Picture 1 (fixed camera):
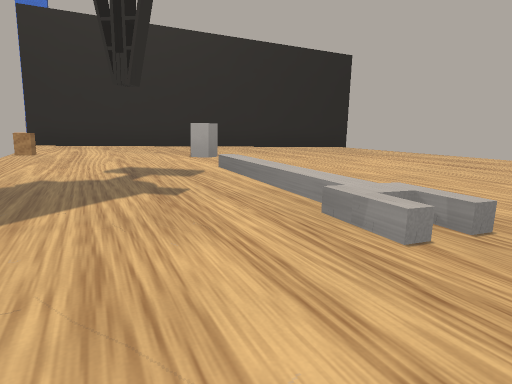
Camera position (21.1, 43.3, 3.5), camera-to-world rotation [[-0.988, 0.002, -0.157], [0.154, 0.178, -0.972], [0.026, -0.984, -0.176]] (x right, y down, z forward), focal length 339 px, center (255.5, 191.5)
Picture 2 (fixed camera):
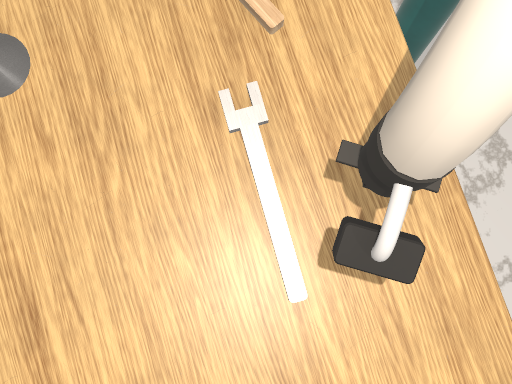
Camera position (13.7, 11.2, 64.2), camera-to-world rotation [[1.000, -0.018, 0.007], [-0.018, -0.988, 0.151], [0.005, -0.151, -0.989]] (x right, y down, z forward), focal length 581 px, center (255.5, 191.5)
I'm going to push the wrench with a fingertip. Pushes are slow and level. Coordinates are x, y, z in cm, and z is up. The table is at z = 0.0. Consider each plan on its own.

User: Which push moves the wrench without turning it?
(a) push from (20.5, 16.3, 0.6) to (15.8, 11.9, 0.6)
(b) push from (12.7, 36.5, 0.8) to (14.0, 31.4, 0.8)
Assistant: (b)
